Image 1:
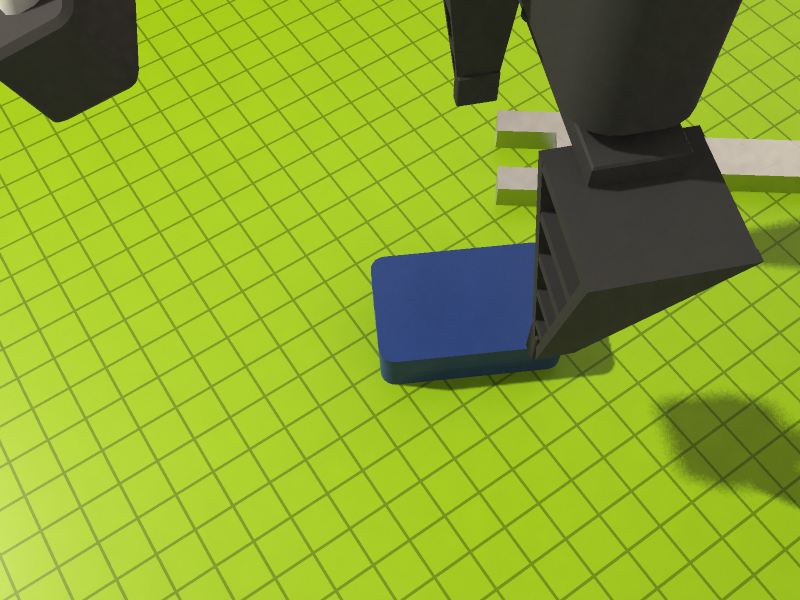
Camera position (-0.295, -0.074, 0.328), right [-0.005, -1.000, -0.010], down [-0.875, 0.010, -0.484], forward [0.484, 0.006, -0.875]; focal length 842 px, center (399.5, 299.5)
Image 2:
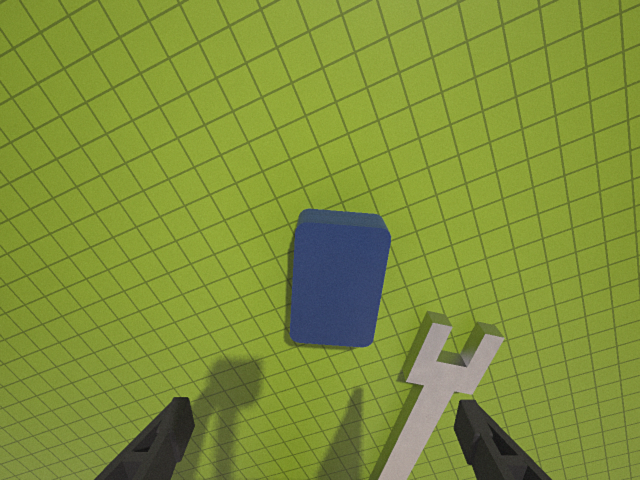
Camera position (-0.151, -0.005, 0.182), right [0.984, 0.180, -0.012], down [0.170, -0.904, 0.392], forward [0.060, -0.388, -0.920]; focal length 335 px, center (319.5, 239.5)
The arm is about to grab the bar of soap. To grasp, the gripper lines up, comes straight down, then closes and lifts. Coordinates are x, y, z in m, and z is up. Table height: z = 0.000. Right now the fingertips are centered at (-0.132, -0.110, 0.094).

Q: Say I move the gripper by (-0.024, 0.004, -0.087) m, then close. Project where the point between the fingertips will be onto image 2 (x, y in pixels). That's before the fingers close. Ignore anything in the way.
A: (285, 276)

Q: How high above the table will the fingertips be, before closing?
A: 0.007 m

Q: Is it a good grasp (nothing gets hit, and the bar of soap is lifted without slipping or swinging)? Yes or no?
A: No
